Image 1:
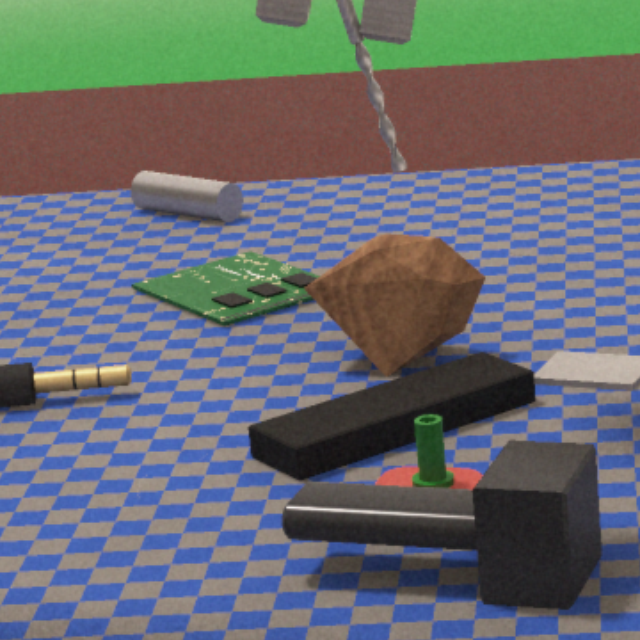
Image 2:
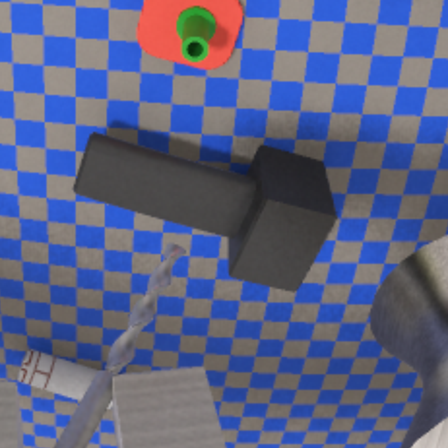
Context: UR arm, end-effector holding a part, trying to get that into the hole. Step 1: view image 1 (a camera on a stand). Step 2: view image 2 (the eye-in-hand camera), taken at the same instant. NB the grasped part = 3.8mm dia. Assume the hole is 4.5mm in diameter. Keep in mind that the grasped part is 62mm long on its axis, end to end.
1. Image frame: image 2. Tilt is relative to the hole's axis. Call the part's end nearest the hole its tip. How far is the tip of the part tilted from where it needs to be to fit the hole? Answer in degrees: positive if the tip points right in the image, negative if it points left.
+13°
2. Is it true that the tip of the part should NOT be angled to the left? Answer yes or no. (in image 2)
no
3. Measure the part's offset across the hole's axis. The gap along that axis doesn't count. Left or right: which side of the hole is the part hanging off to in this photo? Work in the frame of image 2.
left
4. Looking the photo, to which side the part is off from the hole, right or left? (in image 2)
Left
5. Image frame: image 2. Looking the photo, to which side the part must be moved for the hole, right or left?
Right
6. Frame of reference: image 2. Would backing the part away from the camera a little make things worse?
Yes
